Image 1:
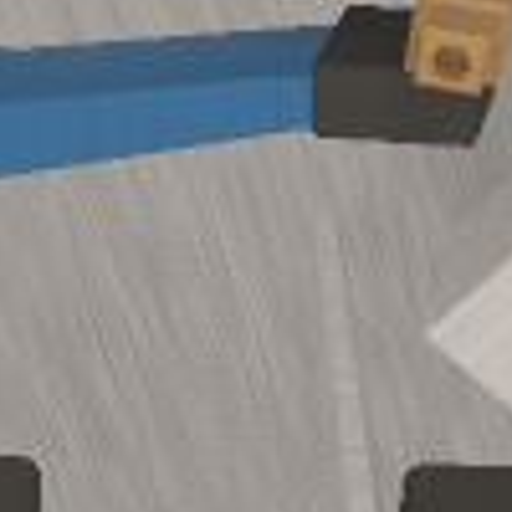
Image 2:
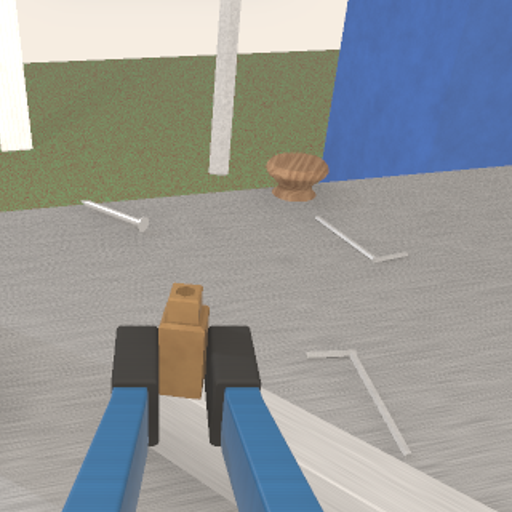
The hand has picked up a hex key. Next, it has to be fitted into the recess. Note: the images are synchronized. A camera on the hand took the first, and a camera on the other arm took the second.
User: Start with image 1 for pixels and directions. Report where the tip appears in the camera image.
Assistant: [322, 227]
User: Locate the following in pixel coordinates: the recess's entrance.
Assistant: [451, 63]
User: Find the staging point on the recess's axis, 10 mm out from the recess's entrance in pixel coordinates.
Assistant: [437, 106]
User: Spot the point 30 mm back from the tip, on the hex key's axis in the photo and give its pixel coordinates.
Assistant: [347, 430]
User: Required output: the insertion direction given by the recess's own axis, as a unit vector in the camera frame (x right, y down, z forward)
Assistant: [0.25, -0.52, 0.82]
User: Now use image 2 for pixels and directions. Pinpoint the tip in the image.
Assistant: [218, 173]
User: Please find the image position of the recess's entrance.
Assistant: [185, 291]
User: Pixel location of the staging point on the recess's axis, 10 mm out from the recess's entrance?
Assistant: [187, 245]
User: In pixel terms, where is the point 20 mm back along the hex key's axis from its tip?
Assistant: [227, 39]
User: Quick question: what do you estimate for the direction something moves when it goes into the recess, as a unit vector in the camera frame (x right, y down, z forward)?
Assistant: [-0.01, 0.85, 0.53]
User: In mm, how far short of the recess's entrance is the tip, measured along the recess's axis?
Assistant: 27.0 mm
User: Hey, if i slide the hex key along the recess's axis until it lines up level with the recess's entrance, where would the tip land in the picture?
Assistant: [209, 313]
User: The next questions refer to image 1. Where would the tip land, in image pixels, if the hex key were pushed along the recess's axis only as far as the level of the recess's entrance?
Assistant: [370, 99]
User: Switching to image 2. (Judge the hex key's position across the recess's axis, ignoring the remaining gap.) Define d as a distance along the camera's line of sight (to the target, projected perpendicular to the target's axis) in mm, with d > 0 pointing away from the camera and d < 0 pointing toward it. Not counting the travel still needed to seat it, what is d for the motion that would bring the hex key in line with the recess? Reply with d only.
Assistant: 7.6
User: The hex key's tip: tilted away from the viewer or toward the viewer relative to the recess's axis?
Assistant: Toward
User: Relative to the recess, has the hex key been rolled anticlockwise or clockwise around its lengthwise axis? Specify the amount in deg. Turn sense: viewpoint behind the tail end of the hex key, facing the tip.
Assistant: Unclear from this view: somewhere between 20 deg clockwise and 13 deg anticlockwise. A closer look or another angle would help.
